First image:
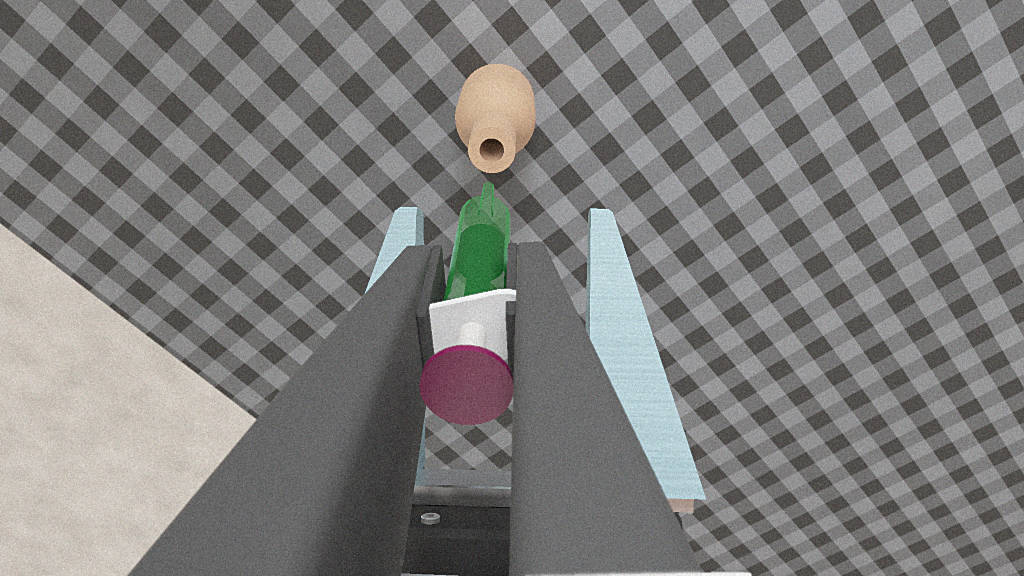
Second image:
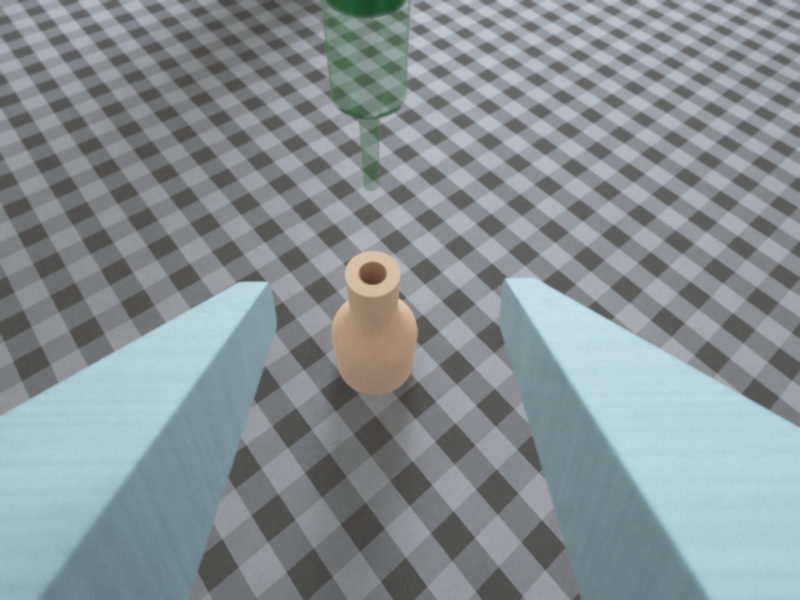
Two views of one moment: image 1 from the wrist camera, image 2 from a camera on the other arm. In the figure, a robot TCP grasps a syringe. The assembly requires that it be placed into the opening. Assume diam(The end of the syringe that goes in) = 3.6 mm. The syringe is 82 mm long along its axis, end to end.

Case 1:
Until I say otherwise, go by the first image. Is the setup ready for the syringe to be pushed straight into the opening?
Yes. It's lined up and straight, so push it straight in.
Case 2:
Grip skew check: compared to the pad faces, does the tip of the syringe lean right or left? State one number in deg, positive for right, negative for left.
0
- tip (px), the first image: (488, 187)
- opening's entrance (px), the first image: (491, 150)
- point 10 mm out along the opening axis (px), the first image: (490, 161)
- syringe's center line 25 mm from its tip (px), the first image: (484, 228)
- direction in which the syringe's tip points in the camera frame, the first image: [0.01, -0.50, 0.86]
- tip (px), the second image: (371, 186)
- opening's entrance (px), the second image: (372, 273)
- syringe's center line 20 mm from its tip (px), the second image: (368, 93)
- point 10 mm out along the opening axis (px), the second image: (371, 249)
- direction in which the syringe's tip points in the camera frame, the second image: [-0.03, 0.51, 0.86]
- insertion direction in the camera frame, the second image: [-0.03, 0.51, 0.86]
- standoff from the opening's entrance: 30.0 mm
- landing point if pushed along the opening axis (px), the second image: (373, 272)
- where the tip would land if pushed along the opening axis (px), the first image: (492, 149)
